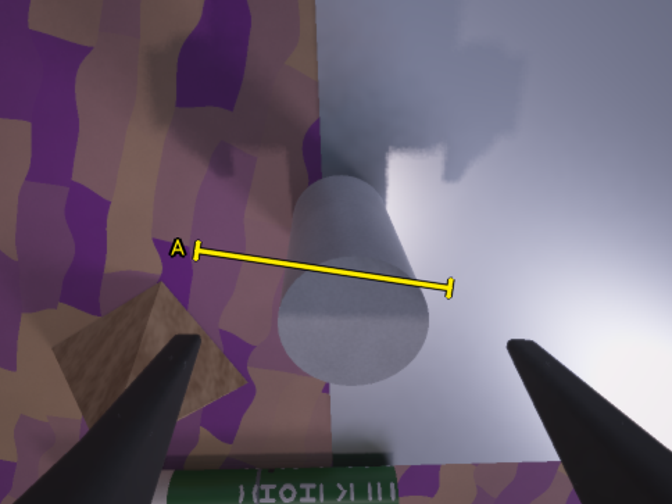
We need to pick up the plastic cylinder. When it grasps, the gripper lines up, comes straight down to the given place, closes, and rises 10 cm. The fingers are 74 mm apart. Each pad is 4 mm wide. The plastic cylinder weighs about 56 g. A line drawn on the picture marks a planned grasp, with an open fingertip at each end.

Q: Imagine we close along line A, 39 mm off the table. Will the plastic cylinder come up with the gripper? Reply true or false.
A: true
